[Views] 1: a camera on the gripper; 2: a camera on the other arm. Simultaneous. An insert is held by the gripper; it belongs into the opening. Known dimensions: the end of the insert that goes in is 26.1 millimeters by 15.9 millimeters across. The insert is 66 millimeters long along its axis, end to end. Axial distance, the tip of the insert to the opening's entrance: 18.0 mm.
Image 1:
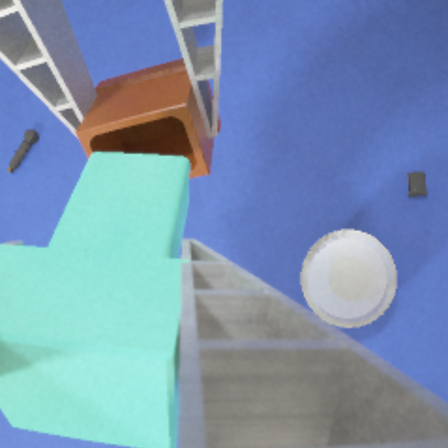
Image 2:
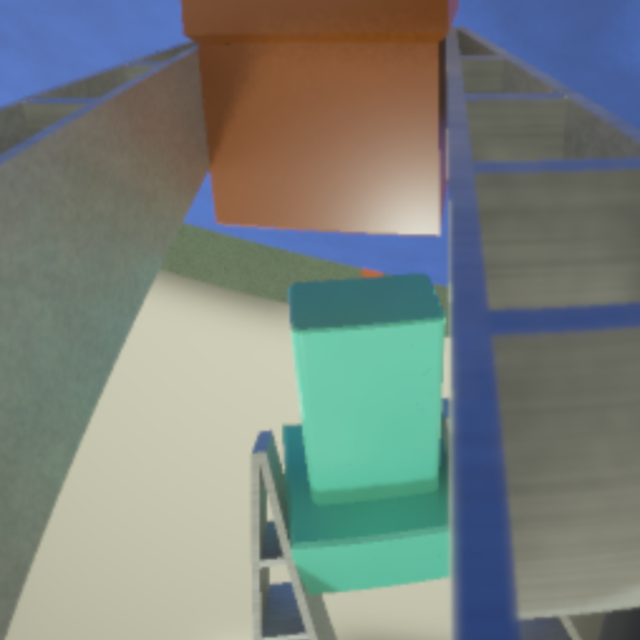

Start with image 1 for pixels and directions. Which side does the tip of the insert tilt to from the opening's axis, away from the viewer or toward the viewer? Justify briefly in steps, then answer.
If it were straight, the insert would be seen about 35° from end-on
It's seen about 38° from end-on
Its rear end leans 38 - 35 = 3° away from the viewer, so its tip points toward the viewer
=> Toward

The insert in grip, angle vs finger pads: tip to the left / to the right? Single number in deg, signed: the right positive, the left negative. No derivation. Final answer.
+7

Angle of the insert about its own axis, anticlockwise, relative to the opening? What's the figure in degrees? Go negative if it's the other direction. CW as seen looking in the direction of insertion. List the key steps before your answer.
Across its tip, its midline runs from (95, 175) to (188, 181)
Matched to the opening, that would run from (99, 186) to (185, 169)
So it's rolled about 18° clockwise
=> -18

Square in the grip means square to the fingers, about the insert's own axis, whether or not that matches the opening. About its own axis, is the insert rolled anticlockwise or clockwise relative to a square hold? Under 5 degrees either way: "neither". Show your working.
Across its tip, its midline runs from (95, 175) to (188, 181)
Square in the fingers, that would run from (95, 175) to (188, 181)
So it's rolled about 0°
=> neither

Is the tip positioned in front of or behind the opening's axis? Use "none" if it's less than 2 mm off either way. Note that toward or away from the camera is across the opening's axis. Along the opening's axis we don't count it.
In front

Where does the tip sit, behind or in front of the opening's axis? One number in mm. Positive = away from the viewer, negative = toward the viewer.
-3.8
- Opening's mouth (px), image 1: (142, 153)
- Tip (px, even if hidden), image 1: (140, 177)
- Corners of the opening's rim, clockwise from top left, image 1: (85, 137), (180, 113), (199, 170), (110, 188)
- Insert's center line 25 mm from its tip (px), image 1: (120, 241)
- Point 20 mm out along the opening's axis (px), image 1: (130, 191)
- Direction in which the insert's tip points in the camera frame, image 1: [0.14, -0.77, 0.62]
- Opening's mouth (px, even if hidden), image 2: (340, 200)
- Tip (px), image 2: (364, 300)
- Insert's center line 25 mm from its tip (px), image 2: (367, 404)
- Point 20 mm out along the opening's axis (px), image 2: (347, 302)
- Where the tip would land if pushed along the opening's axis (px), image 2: (358, 206)
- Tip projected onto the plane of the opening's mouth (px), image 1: (151, 144)

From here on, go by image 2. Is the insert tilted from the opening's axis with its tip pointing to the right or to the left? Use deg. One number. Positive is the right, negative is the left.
+1
